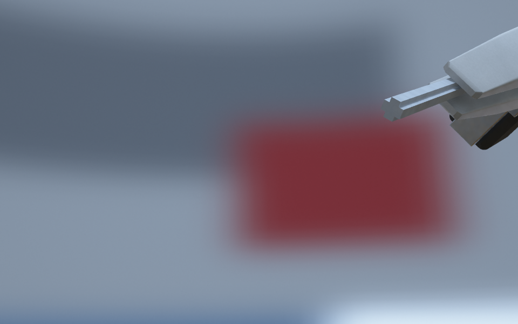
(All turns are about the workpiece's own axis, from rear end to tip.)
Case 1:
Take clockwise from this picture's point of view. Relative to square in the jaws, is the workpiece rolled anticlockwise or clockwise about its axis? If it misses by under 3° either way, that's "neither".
anticlockwise
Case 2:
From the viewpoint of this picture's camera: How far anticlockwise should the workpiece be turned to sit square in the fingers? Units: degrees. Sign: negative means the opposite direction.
-17
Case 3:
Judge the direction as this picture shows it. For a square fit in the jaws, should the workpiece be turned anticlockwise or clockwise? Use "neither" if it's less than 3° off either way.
clockwise
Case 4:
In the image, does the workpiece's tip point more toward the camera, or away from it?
toward
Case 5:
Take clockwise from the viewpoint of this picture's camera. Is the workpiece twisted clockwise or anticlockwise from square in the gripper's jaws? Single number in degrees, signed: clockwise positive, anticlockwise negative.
-17
